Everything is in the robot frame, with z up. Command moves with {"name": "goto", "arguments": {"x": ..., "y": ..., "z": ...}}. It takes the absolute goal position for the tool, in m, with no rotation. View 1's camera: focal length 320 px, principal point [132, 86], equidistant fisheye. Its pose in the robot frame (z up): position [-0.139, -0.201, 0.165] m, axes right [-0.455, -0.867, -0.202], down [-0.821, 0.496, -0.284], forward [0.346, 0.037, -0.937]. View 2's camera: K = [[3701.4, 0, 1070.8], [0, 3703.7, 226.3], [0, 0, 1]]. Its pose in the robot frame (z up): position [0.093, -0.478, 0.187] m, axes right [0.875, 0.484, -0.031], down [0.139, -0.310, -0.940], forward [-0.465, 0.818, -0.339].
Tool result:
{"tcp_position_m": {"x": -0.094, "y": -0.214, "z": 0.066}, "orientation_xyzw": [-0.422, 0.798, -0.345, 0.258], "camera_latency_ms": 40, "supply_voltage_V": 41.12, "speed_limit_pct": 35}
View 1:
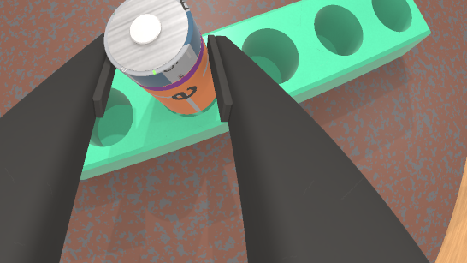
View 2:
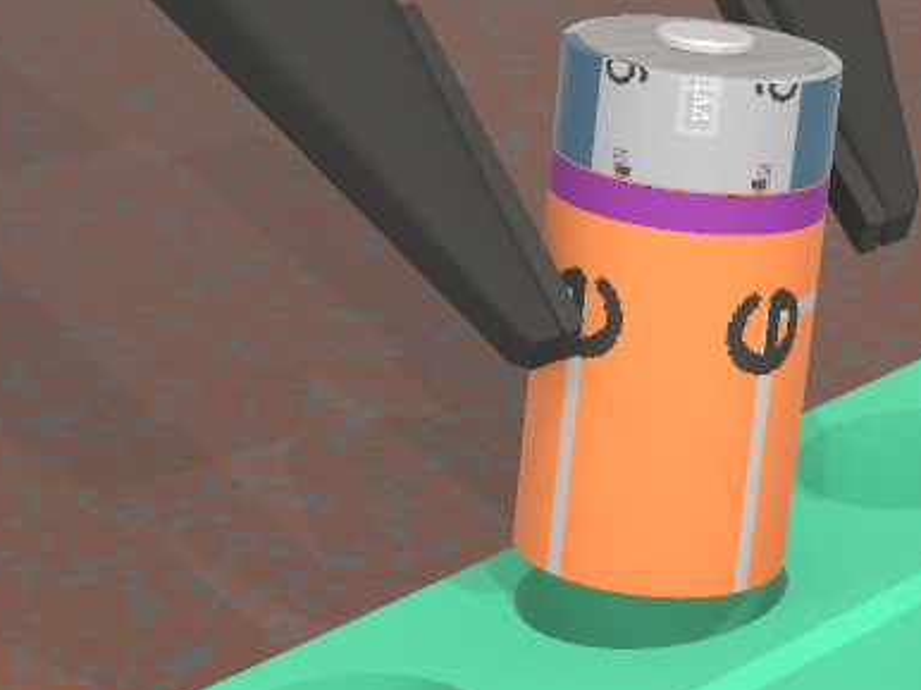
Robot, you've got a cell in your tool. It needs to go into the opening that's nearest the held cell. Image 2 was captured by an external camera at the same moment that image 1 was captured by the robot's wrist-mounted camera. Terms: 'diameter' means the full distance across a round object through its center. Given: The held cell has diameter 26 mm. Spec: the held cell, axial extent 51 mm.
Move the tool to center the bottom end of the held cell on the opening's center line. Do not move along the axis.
{"name": "goto", "arguments": {"x": -0.094, "y": -0.214, "z": 0.066}}

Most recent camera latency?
40 ms

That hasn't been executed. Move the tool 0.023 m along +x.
{"name": "goto", "arguments": {"x": -0.071, "y": -0.214, "z": 0.066}}
